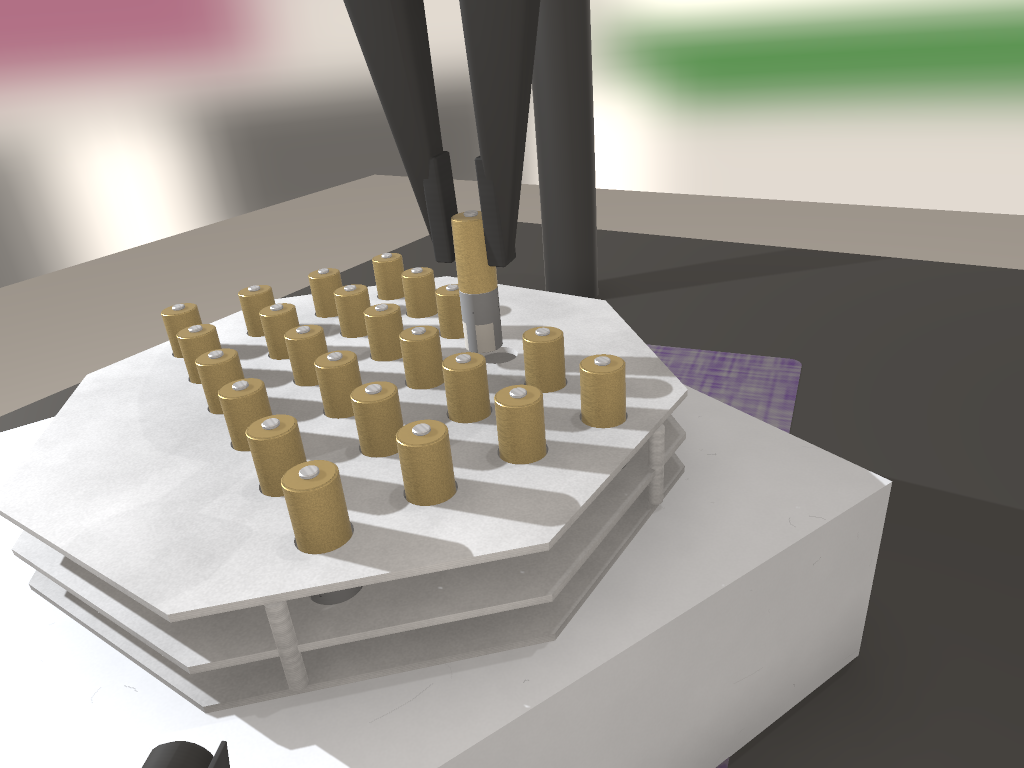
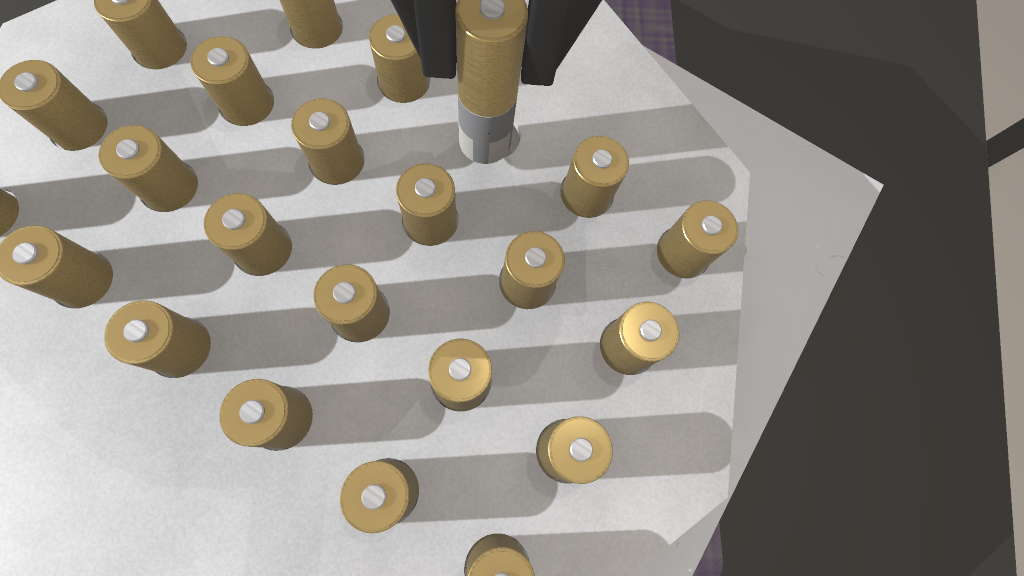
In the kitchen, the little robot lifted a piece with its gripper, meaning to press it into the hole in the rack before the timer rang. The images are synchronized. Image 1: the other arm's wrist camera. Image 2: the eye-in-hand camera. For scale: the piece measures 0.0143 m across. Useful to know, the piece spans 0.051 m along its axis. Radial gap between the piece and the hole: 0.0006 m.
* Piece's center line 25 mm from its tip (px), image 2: x=487, y=86
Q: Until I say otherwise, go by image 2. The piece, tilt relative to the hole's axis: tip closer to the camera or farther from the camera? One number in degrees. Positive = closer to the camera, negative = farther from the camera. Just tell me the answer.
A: 0
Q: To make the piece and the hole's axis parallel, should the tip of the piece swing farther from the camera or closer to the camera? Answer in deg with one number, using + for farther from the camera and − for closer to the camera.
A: 0
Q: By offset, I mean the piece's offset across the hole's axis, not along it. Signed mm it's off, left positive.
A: 2.3 mm
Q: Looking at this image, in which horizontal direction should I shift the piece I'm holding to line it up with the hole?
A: To the right.
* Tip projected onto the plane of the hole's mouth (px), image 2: x=484, y=152
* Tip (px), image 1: x=484, y=345
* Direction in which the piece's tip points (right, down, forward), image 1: [0.07, 0.89, 0.45]
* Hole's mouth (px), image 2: x=493, y=135
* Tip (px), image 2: x=485, y=141
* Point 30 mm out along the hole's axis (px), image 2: x=498, y=70
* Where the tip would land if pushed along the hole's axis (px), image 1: x=485, y=360
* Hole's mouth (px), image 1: x=497, y=355
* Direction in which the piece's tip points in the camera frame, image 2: [-0.07, 0.28, 0.96]
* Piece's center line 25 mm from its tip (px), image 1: x=477, y=283
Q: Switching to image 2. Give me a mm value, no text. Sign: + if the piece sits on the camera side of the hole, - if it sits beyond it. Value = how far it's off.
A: 5.7
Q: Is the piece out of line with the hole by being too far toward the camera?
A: Yes
